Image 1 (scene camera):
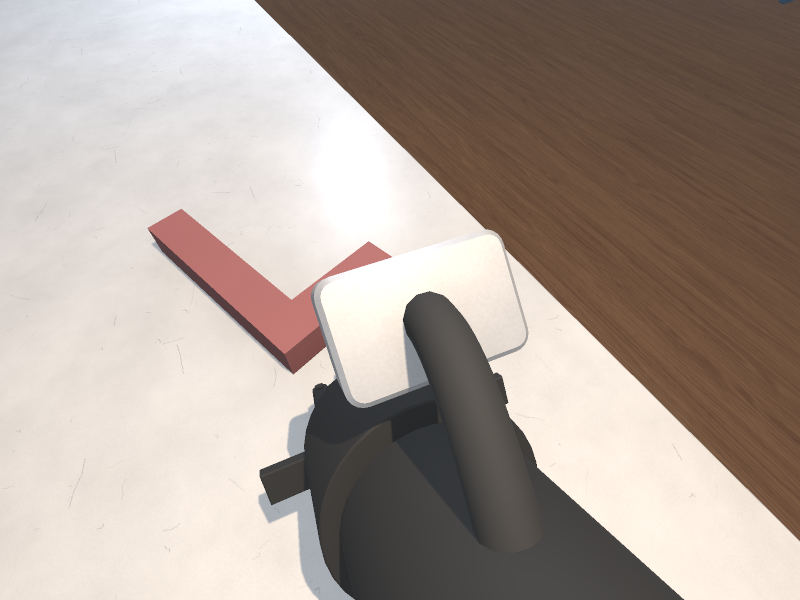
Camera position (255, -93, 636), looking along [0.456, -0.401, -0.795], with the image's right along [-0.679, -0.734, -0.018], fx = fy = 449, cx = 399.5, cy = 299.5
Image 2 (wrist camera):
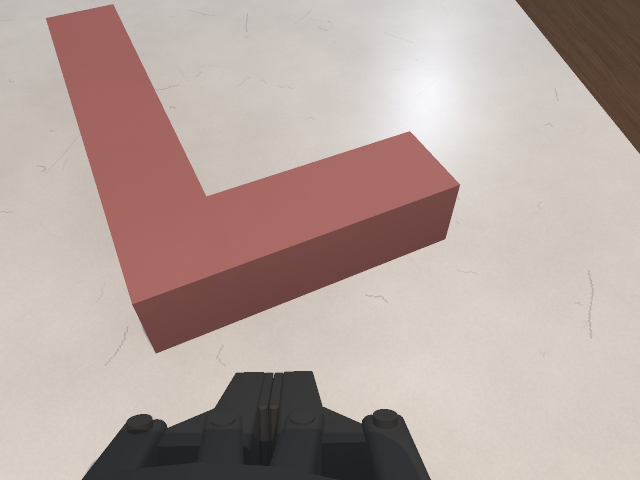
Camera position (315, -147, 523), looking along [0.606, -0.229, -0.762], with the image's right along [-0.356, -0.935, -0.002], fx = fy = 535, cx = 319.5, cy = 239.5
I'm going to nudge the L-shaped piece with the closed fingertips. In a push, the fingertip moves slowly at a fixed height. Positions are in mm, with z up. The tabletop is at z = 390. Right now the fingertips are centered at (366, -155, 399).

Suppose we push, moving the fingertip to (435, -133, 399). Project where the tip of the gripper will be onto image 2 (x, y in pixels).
(138, 236)

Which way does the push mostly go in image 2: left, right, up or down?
up

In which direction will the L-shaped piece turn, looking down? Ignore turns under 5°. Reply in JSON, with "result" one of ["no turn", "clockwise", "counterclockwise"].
{"result": "clockwise"}
